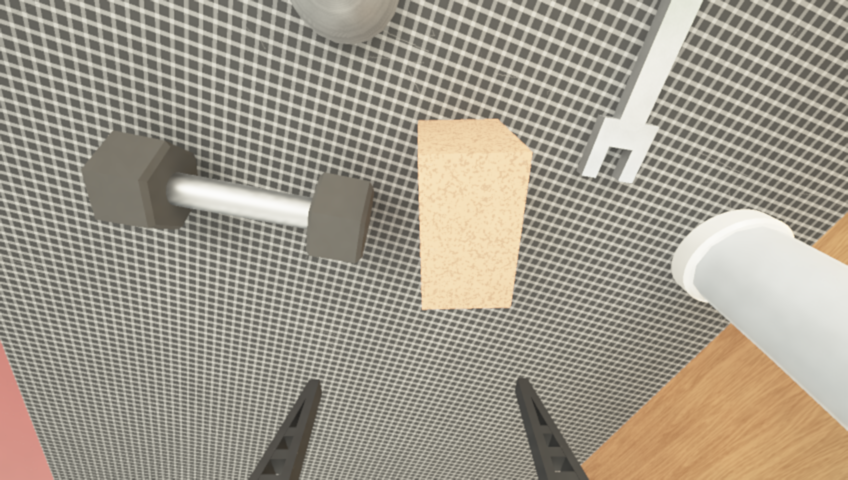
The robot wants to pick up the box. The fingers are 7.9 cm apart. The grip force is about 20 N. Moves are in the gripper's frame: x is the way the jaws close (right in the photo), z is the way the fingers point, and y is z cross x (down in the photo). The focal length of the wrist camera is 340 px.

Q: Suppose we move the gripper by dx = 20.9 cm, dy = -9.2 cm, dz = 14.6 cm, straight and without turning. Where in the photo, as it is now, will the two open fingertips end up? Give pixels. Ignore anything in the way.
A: (679, 95) and (798, 96)

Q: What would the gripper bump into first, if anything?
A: Nothing
